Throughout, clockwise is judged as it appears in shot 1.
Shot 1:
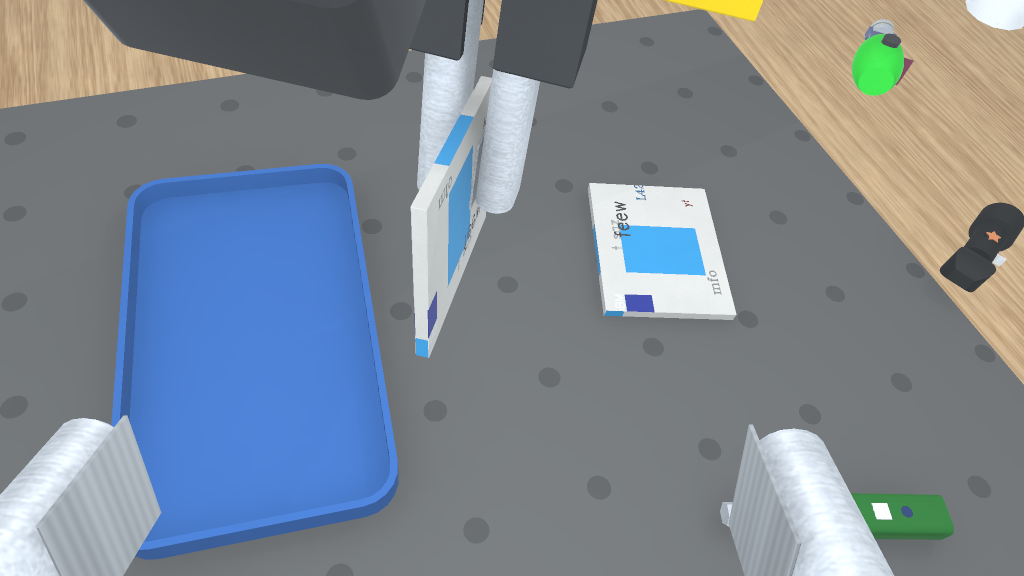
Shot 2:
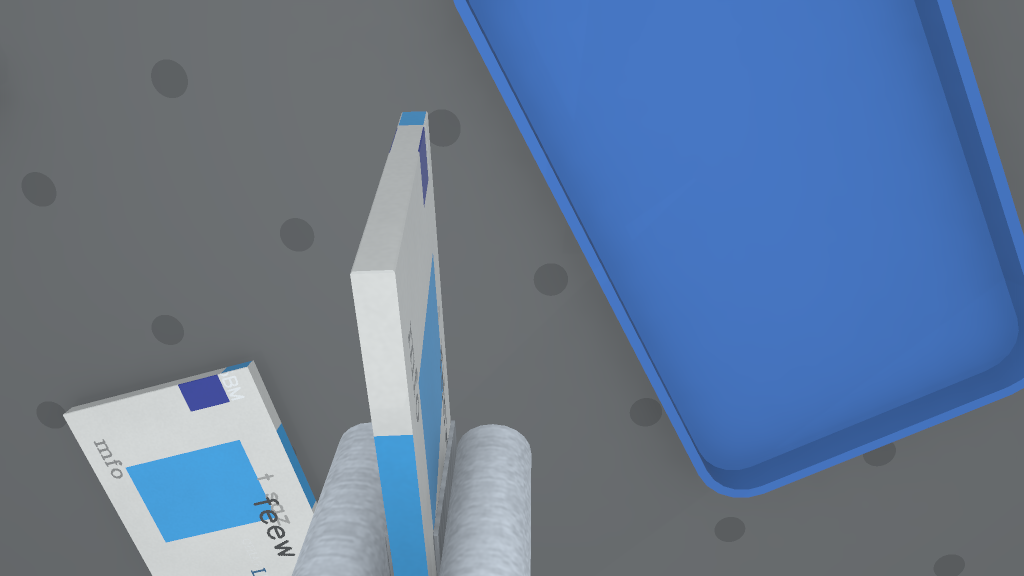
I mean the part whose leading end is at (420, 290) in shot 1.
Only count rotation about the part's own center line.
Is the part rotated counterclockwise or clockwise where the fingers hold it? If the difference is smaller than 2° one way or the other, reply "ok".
counterclockwise
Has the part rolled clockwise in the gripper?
no
